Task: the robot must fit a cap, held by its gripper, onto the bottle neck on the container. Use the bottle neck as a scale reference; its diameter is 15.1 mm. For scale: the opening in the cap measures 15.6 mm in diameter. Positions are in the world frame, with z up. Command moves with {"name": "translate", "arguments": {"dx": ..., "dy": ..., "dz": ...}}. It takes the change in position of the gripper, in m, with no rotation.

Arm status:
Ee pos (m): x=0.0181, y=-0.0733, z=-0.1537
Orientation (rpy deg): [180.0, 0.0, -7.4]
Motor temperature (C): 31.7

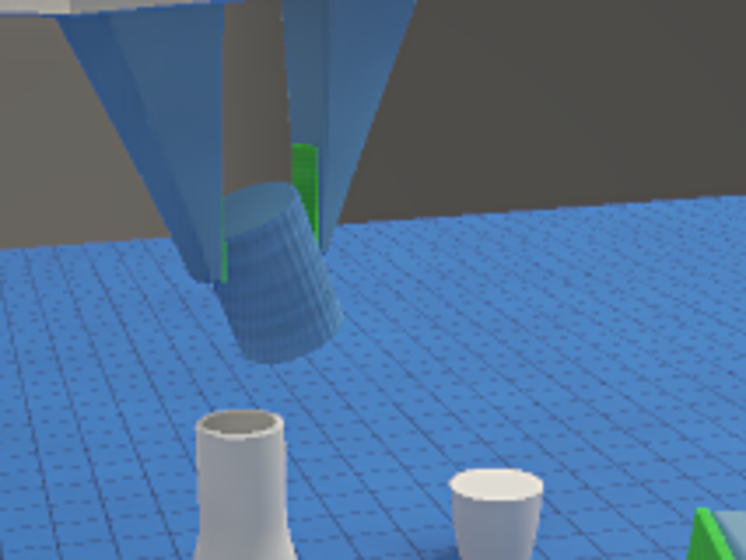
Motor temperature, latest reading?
31.7 C
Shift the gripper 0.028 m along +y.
{"name": "translate", "arguments": {"dx": 0.0000, "dy": 0.0280, "dz": 0.0000}}
